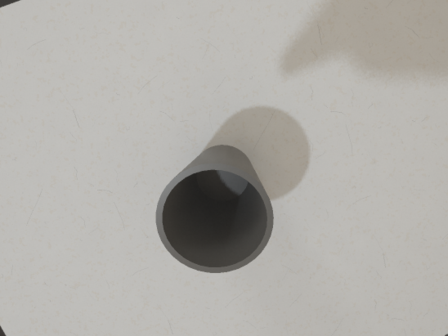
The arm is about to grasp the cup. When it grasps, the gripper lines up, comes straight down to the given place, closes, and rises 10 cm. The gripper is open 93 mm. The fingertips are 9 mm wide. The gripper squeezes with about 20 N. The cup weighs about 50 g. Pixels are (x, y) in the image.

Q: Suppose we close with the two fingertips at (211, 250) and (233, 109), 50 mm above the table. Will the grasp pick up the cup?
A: Yes.
